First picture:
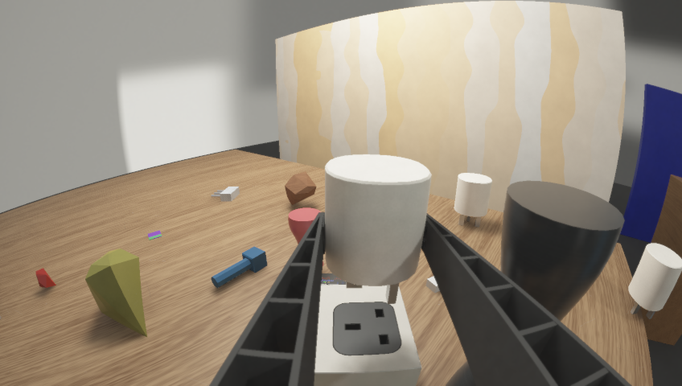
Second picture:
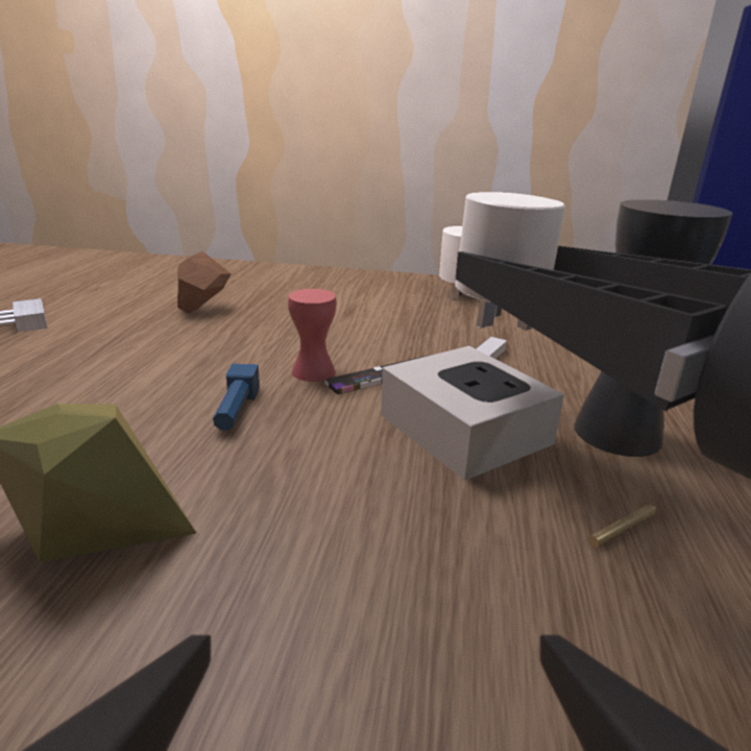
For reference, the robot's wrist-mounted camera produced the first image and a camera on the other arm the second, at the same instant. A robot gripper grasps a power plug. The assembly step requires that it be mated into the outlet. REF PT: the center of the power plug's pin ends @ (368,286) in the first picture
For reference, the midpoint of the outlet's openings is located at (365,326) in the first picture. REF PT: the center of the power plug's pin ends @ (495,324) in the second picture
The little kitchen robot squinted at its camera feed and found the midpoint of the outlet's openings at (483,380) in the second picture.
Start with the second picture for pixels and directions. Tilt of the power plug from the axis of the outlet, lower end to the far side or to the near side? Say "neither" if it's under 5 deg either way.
neither
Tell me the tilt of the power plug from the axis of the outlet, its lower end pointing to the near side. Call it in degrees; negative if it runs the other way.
1
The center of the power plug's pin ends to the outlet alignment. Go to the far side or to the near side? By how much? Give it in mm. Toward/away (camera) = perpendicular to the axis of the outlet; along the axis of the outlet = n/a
far side, 2 mm
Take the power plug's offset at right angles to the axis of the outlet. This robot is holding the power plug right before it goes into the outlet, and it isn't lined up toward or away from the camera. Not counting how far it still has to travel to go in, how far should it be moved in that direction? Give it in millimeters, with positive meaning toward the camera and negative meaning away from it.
-2 mm
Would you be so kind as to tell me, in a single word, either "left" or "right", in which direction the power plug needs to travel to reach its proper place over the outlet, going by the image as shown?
left
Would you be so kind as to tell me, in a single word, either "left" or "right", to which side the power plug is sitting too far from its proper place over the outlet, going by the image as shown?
right
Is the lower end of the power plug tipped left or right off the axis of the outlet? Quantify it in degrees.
left, 1 deg
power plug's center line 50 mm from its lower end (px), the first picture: (376,193)
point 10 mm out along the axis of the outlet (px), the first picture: (366,314)
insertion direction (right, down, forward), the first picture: [0.01, 0.95, 0.32]
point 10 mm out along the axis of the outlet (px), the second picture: (485,363)
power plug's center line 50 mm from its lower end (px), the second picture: (510,226)
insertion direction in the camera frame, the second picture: [-0.03, 0.90, 0.44]
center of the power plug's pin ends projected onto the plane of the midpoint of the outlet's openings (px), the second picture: (487,382)
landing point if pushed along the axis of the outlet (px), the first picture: (365,330)
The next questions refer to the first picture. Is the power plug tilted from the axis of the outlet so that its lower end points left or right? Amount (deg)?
left, 2 deg
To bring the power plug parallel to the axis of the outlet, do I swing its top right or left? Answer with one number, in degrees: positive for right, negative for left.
-2
